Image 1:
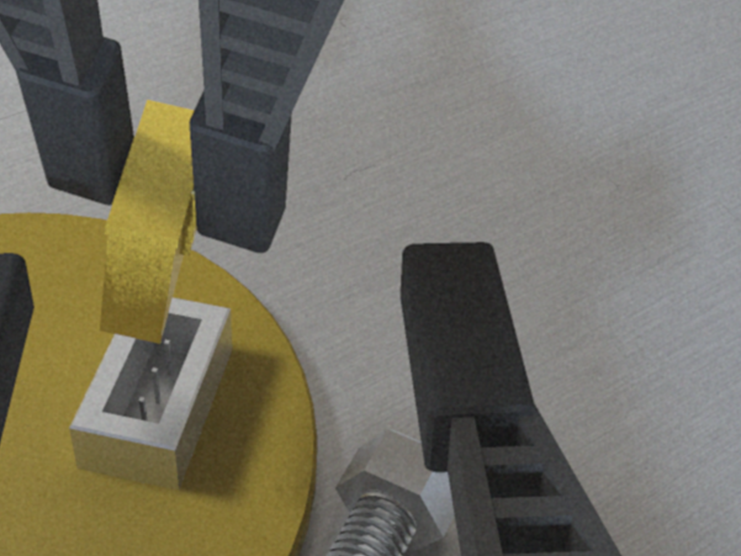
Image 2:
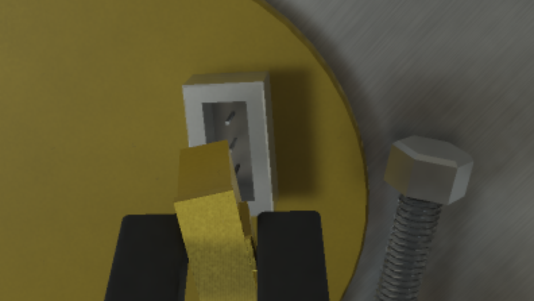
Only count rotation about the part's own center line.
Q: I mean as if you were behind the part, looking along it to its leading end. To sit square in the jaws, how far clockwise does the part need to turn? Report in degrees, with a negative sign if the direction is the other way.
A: +10

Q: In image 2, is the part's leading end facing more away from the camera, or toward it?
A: Away

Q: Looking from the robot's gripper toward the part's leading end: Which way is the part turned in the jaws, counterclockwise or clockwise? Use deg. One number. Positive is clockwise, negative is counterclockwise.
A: -10
